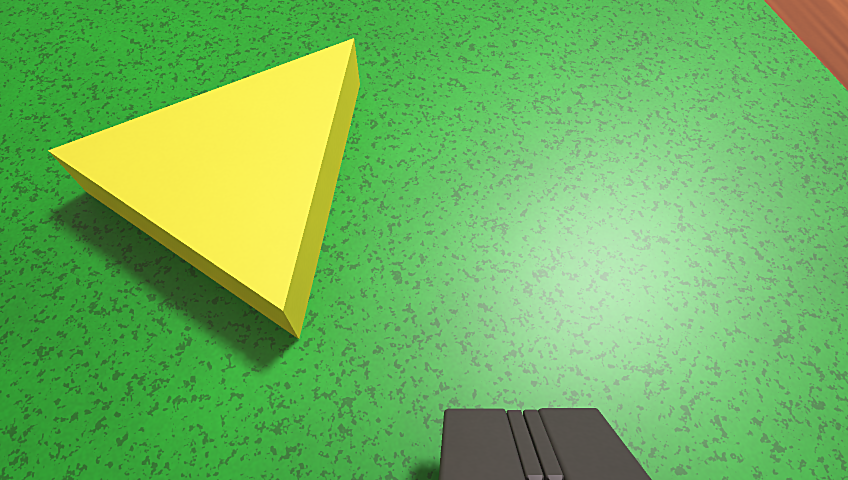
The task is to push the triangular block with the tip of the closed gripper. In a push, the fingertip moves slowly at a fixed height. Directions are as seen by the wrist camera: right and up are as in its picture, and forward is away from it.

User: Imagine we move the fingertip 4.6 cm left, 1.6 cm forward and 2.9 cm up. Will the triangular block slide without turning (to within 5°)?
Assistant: No
